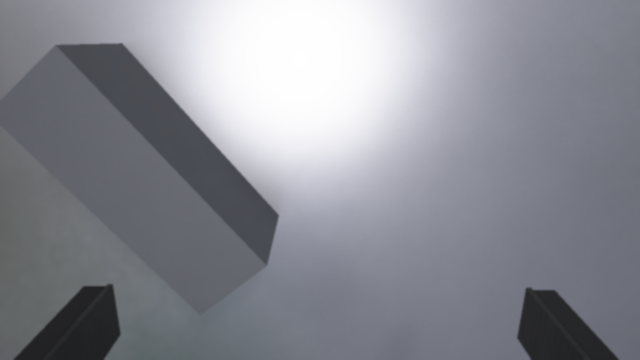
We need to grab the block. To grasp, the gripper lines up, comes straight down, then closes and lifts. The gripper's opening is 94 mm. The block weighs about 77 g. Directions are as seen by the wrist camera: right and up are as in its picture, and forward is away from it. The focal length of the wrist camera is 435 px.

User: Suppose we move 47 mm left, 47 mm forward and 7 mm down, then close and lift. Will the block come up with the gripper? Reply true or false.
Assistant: false
